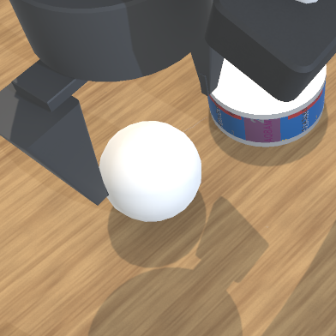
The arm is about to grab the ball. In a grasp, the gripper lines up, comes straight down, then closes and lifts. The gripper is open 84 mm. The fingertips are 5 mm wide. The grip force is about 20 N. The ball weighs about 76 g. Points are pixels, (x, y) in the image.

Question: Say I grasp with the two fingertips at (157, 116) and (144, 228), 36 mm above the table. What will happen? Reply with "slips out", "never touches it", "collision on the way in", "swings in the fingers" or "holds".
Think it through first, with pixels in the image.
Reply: Way in: clear.
The fingers overlap it by 27 mm from their tips.
Width at the pads: 60 mm
Once gripped, the pads press on it about 10° from head-on.
Weight: about 76 g
Center of mass: (151, 171), 2 mm horizontally from the middle of where it's gripped
The pads can hold that.
Answer: holds
